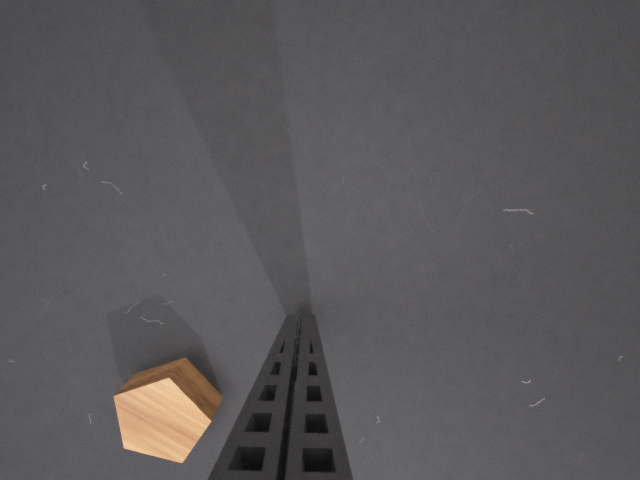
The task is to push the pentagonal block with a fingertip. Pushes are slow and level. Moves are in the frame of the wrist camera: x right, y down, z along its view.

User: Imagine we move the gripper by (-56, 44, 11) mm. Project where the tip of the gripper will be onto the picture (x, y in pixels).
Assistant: (170, 422)

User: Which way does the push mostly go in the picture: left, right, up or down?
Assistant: left

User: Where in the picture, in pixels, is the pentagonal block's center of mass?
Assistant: (168, 409)

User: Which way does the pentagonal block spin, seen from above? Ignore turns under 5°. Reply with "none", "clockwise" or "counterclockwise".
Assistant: clockwise

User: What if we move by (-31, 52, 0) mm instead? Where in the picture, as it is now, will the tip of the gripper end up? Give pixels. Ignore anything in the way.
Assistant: (222, 459)

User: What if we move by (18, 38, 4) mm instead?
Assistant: (346, 416)

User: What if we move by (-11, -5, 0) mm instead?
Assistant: (274, 312)

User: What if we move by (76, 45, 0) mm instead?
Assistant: (497, 440)
